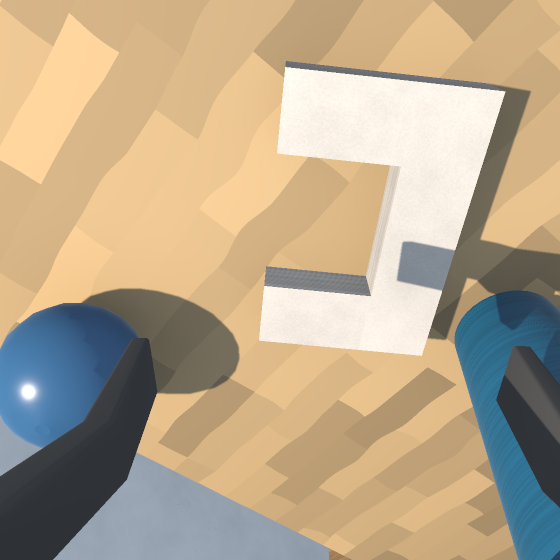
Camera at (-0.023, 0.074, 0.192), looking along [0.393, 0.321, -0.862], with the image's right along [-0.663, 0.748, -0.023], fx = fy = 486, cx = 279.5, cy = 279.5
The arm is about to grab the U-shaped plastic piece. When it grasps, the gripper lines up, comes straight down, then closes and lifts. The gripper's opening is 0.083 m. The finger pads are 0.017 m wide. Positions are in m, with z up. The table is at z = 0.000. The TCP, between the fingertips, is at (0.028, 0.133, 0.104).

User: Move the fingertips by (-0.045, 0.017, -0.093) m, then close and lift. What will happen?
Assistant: A finger hits the U-shaped plastic piece on the way in.
